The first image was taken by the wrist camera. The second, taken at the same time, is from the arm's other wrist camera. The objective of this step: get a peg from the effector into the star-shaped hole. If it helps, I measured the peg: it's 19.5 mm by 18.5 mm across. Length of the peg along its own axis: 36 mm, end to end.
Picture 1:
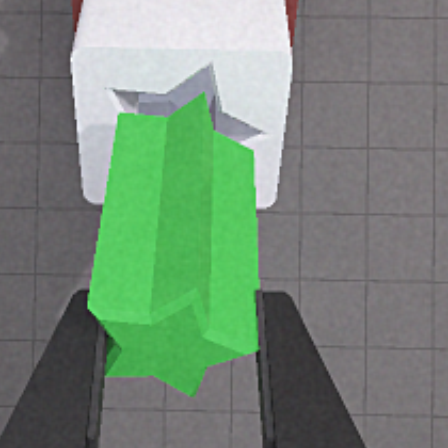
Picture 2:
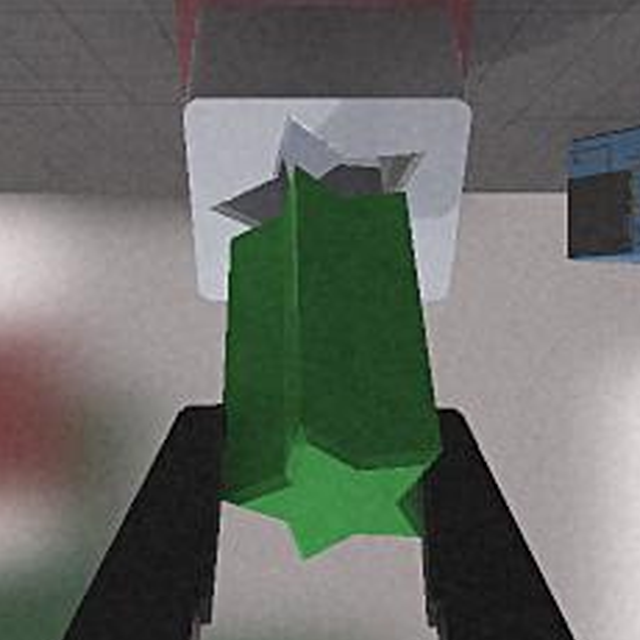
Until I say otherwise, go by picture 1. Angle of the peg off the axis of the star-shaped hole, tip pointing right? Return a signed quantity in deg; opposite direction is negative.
1
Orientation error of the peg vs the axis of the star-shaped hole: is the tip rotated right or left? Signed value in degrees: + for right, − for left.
1
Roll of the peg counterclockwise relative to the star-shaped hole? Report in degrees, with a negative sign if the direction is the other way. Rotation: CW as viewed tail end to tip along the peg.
0
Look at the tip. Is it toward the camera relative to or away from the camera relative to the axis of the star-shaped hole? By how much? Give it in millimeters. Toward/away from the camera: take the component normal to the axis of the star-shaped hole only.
0.7 mm toward
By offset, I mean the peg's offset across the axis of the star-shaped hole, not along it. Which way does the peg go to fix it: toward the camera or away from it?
Away from the camera, 0.7 mm.
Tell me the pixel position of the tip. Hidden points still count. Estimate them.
x=180, y=144
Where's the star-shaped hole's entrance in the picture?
x=180, y=133
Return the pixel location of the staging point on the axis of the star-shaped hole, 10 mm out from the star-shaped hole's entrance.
x=178, y=180
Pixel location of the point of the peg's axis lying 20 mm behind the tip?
x=173, y=247
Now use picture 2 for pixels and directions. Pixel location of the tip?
x=325, y=232
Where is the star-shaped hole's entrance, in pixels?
x=325, y=208
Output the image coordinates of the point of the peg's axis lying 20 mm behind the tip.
x=332, y=367
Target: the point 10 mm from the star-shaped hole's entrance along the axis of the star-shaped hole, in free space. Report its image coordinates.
x=327, y=268
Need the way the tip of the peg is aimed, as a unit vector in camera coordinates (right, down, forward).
[-0.02, -0.69, 0.72]
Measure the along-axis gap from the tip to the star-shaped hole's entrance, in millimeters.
3.3
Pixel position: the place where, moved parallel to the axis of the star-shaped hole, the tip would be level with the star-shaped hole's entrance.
x=324, y=212
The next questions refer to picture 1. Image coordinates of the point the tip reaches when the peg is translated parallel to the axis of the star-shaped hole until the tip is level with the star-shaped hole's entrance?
x=180, y=130
